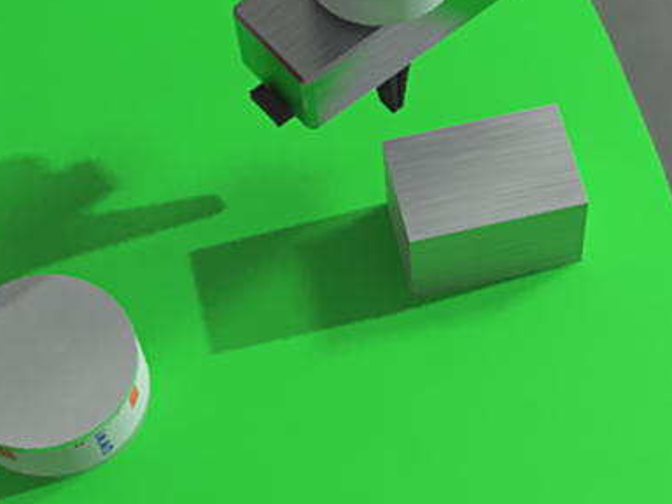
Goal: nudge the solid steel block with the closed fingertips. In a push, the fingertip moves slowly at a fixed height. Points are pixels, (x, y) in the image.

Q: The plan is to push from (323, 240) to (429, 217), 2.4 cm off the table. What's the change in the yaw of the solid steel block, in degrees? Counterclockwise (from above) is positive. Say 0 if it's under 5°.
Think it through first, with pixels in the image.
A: In the image, it goes mostly right.
The center of mass is at (483, 202).
The push's line passes through the center of mass.
Pushing right, through the center of mass, slides it with almost no turn.
Answer: 0
